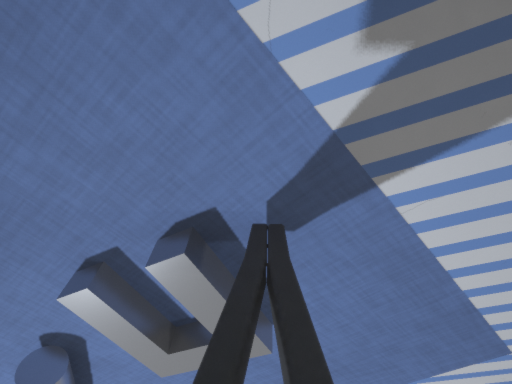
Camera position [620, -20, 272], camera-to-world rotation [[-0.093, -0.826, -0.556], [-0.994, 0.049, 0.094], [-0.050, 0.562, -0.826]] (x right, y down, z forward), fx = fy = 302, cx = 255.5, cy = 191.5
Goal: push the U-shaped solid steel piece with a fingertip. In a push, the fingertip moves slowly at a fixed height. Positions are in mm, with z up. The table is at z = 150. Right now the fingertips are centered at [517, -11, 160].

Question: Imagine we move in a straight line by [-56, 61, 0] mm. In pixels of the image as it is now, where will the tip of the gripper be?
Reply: [175, 309]

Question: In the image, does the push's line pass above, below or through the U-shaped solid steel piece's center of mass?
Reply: Above it

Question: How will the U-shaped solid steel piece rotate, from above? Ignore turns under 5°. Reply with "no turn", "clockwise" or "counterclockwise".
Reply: counterclockwise
